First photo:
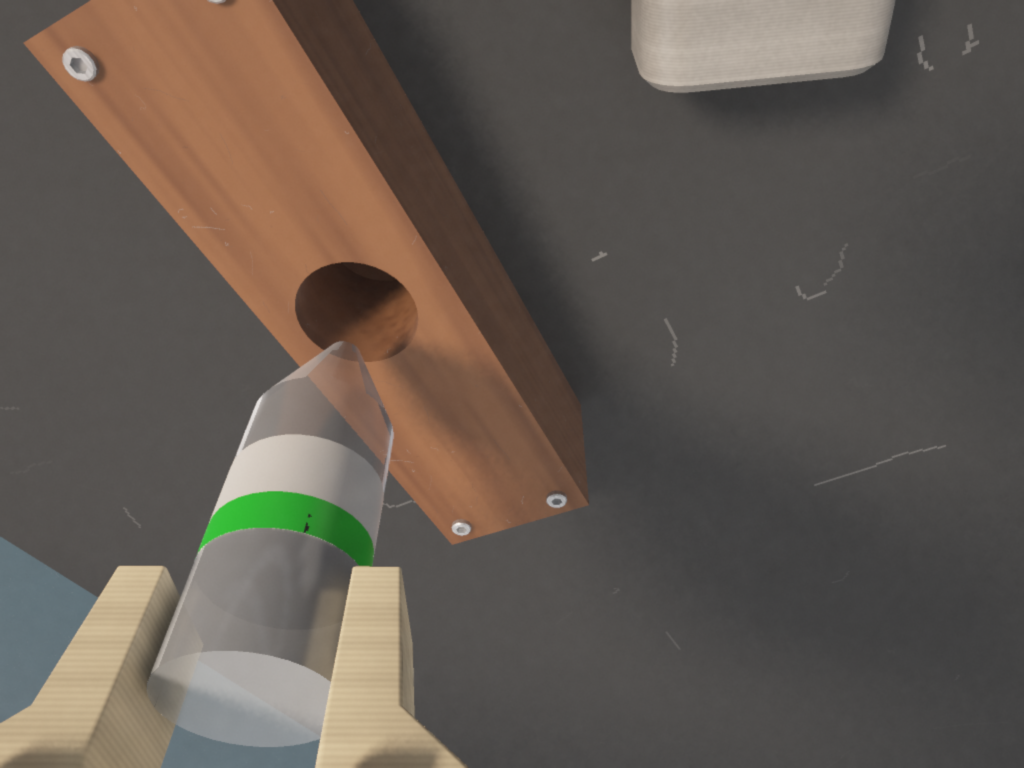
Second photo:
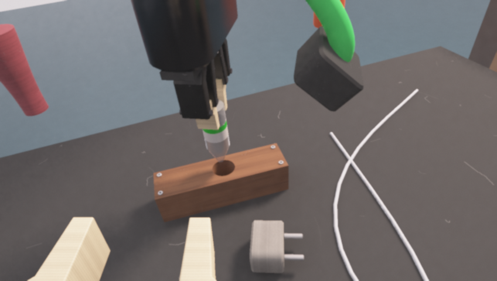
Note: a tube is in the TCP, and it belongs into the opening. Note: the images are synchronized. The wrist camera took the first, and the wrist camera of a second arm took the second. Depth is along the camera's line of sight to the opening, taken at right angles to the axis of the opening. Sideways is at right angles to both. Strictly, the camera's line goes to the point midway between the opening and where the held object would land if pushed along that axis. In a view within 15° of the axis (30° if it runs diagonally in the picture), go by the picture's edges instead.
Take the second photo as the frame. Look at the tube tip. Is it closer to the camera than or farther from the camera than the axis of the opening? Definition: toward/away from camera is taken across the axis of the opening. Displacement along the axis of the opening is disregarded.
Farther
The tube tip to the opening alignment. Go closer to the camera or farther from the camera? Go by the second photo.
Closer
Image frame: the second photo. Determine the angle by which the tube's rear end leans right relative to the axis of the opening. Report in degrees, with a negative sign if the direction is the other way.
1
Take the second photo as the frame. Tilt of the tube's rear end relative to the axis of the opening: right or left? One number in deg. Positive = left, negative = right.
-1
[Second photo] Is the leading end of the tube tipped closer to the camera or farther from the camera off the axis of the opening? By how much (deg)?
1 degree farther
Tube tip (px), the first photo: (344, 353)
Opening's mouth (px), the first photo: (356, 314)
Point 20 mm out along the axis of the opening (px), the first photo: (335, 388)
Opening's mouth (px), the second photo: (223, 167)
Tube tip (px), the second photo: (220, 160)
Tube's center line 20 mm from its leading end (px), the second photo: (217, 144)
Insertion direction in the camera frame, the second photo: [0.09, 0.77, 0.63]
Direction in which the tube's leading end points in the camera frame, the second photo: [0.07, 0.76, 0.65]
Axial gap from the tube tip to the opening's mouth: 9.0 mm
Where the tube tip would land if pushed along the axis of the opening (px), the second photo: (222, 167)
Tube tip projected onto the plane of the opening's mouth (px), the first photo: (353, 322)
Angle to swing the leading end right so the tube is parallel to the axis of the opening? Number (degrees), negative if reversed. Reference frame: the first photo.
0
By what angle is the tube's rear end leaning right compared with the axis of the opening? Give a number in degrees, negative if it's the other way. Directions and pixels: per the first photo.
0
